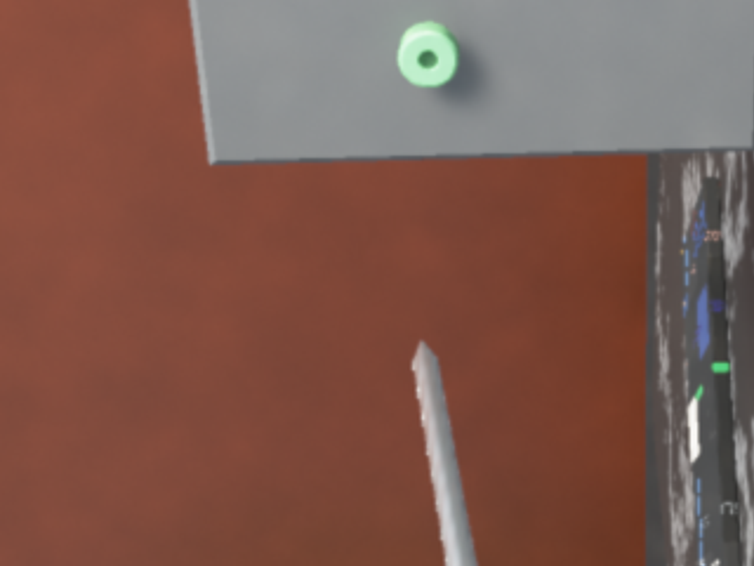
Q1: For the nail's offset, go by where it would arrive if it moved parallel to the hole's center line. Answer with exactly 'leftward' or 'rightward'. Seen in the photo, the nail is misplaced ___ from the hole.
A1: rightward
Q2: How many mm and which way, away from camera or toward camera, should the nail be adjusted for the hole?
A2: 1.6 mm away from the camera.
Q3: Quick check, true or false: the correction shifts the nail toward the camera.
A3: False
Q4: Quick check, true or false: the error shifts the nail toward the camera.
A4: True
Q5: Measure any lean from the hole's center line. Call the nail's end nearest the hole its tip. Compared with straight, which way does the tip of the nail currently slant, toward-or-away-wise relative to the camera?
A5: Toward the camera
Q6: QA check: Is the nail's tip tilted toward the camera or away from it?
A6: The tip is tilted 4° toward the camera.
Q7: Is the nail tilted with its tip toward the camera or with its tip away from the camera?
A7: It's tilted 4° with its tip toward the camera.
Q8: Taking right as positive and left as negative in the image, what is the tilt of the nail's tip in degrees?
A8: -9°
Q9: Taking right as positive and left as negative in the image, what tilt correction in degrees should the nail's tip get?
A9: 9°
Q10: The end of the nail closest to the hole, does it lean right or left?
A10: It leans left.
